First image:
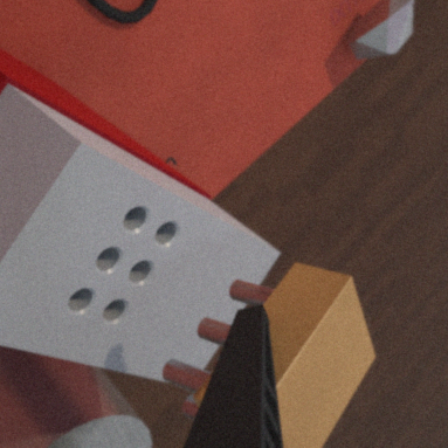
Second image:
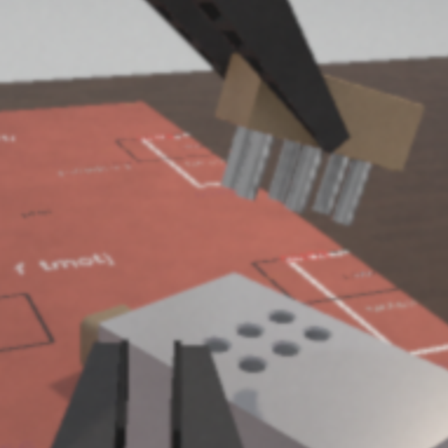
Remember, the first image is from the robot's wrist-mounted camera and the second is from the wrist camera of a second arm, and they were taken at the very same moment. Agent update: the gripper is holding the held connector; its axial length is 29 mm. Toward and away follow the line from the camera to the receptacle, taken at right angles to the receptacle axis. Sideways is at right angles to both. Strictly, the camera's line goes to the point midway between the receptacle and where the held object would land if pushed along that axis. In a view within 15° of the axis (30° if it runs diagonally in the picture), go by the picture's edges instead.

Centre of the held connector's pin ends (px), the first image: [213, 346]
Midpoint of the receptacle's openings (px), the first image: [125, 267]
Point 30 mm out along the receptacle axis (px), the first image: [195, 333]
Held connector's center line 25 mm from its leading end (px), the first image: [306, 379]
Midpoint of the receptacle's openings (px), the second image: [267, 339]
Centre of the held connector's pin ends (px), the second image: [285, 204]
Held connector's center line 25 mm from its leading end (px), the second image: [320, 95]
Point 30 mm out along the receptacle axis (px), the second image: [278, 226]
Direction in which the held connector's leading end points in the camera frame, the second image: [-0.27, 0.92, 0.29]
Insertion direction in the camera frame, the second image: [-0.03, 0.87, 0.50]
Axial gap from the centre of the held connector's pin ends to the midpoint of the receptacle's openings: 35.5 mm
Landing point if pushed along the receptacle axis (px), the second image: [271, 340]
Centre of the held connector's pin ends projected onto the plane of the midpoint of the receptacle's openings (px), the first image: [129, 266]

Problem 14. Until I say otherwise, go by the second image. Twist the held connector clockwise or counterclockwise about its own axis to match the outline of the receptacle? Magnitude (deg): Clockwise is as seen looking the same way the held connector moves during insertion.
Counterclockwise, 31 degrees

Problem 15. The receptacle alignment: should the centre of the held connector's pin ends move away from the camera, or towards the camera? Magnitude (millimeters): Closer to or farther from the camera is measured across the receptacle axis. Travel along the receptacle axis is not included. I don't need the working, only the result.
Away, 0.2 mm

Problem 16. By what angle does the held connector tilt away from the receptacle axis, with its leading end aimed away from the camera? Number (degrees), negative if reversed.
-15

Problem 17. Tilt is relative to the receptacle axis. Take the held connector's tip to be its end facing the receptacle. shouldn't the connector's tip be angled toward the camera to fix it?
no

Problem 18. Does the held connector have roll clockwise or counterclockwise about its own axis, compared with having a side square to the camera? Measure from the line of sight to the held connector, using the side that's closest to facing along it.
Counterclockwise

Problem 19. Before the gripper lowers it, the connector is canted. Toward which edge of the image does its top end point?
Right

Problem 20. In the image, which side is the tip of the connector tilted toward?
Left

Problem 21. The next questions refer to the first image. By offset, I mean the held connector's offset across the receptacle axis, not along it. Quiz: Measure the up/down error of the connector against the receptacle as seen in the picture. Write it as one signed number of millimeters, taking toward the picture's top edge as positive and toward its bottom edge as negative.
+0.8 mm

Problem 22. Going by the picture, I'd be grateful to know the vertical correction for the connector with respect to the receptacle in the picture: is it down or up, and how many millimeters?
Down, 0.8 mm
